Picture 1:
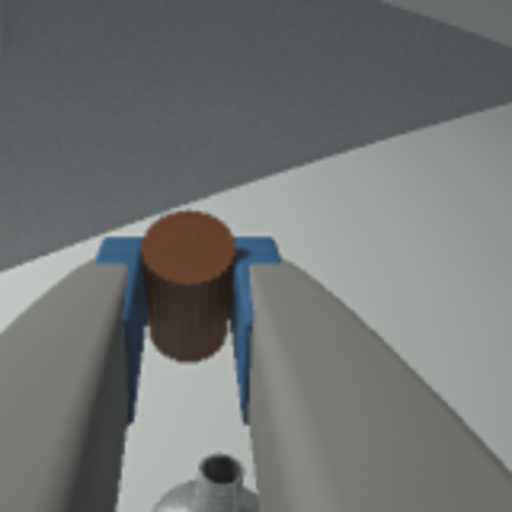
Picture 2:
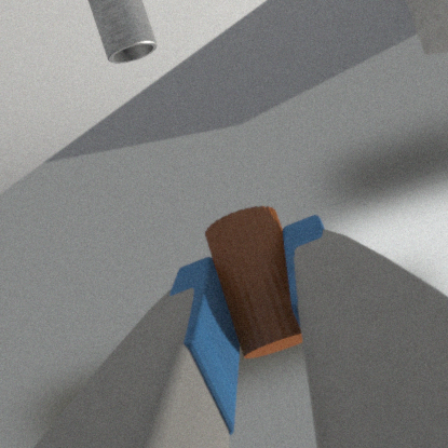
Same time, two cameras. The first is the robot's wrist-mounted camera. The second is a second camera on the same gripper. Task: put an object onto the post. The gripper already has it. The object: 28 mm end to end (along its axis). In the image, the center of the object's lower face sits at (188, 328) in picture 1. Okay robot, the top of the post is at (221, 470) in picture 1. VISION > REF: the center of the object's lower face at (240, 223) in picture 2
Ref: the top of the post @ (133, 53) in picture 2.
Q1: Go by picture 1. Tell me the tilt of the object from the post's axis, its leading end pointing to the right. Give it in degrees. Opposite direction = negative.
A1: 1
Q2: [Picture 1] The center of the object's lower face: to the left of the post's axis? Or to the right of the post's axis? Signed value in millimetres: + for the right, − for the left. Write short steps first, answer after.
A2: Leading end at (188, 328), post at (221, 470)
Gap along the axis ≈ 44.5 mm
Pushed straight on, it lands at (177, 467)
Its miss has a component of 43.5 px to the left
Scale that way ≈ 3.99 px/mm
Offset = 43.5 / 3.99 = 10.9 mm
Final answer: -10.9
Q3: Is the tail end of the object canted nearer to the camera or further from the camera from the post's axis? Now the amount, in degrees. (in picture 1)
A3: nearer, 21°
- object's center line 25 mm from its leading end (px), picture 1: (188, 256)
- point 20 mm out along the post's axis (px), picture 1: (229, 414)
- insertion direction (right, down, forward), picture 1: [-0.06, 0.76, 0.64]
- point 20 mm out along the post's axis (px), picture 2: (160, 136)
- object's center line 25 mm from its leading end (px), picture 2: (277, 330)
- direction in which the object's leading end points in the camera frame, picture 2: [-0.30, -0.88, 0.36]
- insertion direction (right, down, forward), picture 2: [-0.32, -0.95, 0.01]
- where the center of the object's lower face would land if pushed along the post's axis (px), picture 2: (177, 36)
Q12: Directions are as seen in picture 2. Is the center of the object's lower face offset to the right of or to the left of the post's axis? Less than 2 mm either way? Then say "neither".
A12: right
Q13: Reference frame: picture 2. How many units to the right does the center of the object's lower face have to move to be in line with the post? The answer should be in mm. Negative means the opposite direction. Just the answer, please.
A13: -10.8
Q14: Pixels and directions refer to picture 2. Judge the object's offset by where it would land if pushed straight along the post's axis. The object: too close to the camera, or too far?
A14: Too close
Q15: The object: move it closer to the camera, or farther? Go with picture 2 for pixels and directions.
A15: Farther
